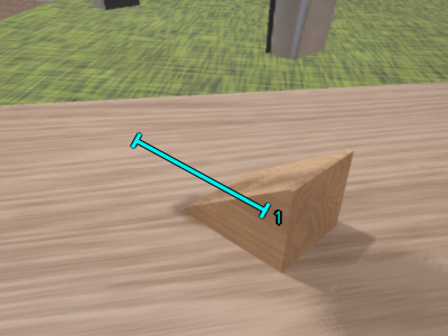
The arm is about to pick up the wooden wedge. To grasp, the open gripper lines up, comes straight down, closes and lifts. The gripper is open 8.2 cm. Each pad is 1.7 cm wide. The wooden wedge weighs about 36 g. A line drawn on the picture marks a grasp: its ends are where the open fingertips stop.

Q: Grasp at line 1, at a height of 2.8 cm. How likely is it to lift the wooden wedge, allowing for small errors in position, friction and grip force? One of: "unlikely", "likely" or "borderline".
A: unlikely
